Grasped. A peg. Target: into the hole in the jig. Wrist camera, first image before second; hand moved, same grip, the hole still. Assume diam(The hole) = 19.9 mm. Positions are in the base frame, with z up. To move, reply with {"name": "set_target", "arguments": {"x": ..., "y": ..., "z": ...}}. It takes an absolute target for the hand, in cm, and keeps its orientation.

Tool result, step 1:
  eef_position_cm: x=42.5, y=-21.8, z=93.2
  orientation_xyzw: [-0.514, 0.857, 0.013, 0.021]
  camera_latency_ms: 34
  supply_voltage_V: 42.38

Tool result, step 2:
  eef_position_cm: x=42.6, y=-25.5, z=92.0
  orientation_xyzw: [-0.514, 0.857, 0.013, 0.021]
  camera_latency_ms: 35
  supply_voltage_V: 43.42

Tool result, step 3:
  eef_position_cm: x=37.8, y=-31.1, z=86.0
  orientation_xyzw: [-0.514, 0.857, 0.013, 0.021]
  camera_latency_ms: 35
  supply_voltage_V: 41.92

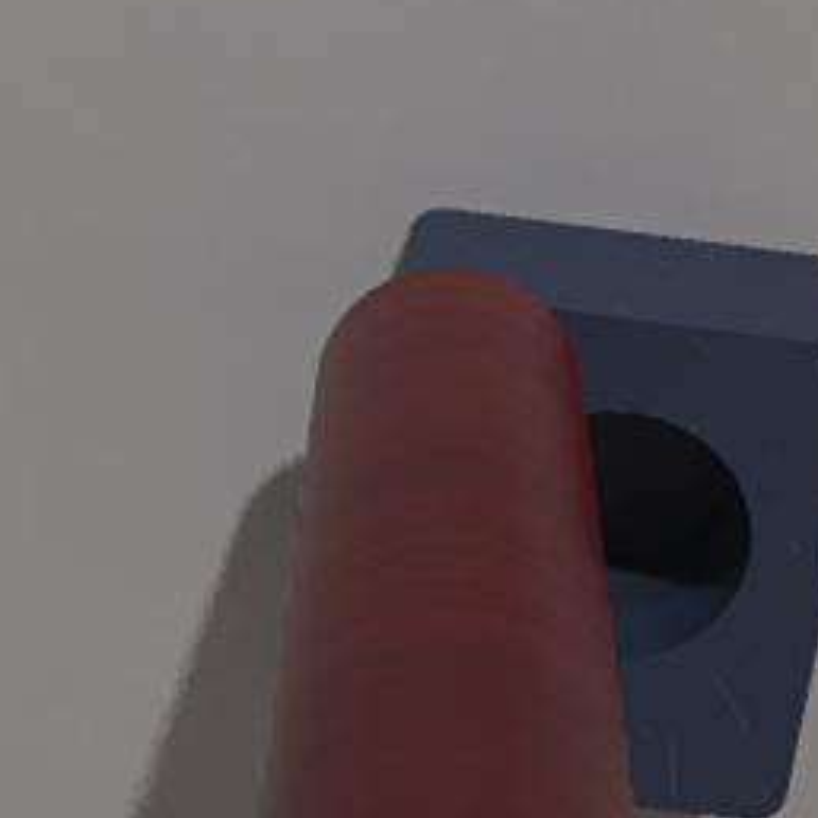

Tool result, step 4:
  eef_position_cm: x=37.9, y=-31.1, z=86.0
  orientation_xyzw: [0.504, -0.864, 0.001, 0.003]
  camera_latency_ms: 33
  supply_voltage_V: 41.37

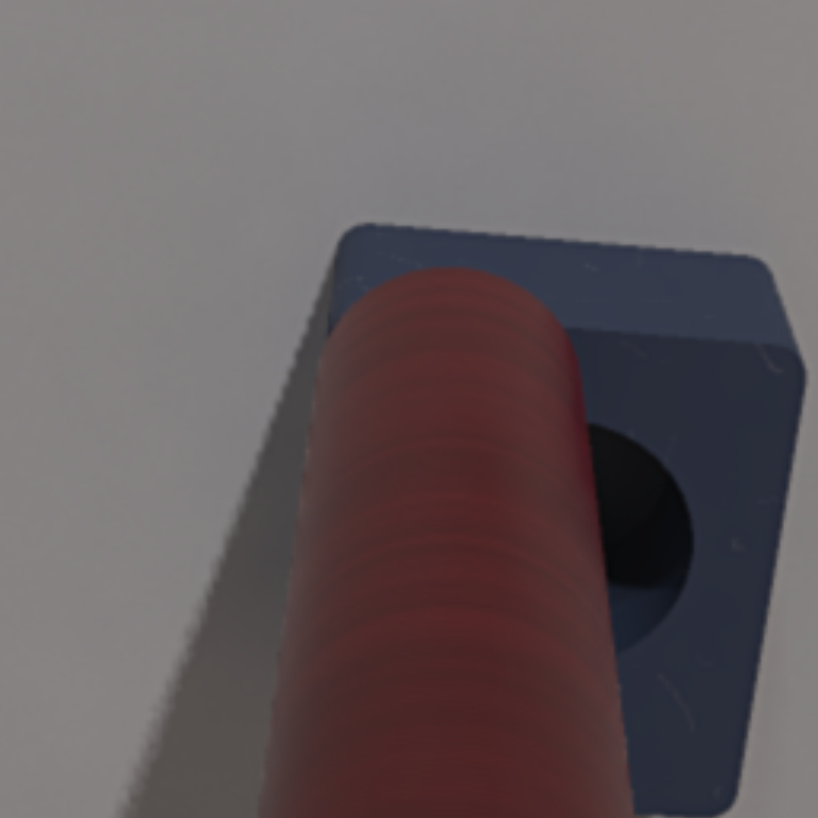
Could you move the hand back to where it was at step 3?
{"name": "set_target", "arguments": {"x": 37.8, "y": -31.1, "z": 86.0}}
